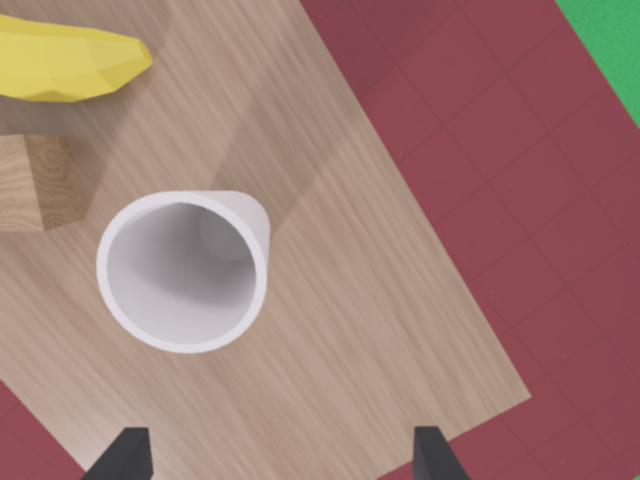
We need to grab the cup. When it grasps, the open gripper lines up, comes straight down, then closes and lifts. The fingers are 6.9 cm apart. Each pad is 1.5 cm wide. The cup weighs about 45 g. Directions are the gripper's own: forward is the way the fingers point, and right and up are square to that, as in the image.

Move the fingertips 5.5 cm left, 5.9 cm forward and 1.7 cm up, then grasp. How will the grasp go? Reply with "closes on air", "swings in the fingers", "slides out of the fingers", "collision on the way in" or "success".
collision on the way in

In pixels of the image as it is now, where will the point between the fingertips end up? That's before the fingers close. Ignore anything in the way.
(157, 304)
